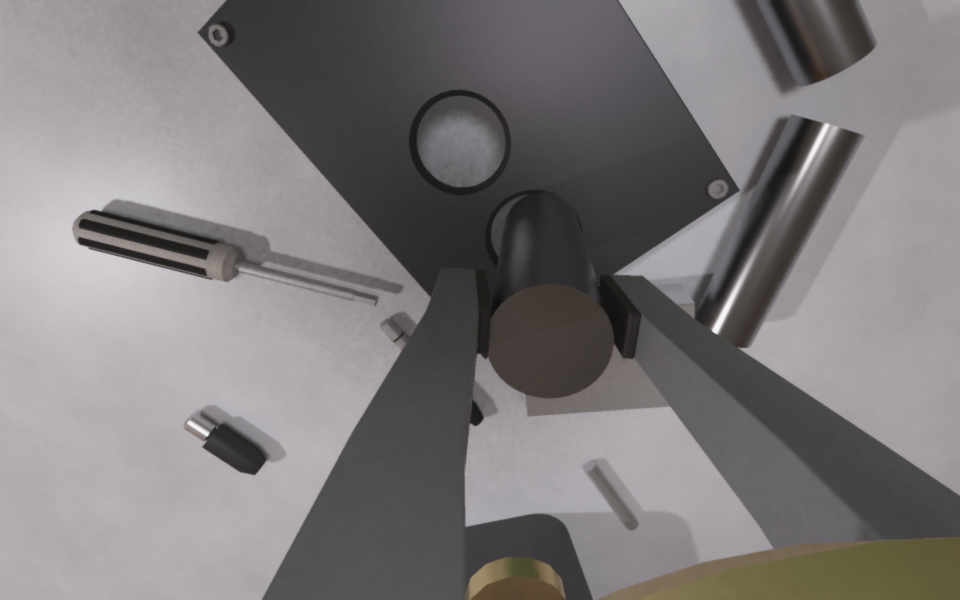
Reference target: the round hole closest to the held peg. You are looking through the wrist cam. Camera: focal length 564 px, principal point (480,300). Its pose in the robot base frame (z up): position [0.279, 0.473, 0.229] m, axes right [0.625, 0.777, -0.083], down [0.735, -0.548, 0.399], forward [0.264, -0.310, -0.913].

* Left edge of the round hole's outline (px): (490,240)
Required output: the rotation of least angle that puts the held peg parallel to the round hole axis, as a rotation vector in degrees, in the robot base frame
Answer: [1, 1, 0]
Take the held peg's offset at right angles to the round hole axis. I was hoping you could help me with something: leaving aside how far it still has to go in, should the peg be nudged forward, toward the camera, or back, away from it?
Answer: back
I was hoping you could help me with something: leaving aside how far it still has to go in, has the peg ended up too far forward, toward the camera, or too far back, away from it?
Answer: forward
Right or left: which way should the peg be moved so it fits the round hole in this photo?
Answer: left
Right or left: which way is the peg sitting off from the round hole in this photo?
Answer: right
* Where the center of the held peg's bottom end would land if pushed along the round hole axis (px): (540,226)
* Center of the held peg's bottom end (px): (541,229)
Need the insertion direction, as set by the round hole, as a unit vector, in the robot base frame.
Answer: [0.00, 0.00, -1.00]
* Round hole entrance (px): (533,238)
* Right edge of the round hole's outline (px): (576,236)
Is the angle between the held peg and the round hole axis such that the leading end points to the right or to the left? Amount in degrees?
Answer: 0 degrees
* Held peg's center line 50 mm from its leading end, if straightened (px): (544,285)
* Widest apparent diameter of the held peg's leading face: 75 px
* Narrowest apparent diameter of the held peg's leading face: 71 px
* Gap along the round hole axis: 3.3 mm
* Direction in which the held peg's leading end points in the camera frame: [0.08, -0.38, 0.92]
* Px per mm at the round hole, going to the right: 2.9
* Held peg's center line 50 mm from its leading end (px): (544,280)
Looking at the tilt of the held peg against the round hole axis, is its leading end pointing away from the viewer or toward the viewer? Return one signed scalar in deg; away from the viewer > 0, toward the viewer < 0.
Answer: 1
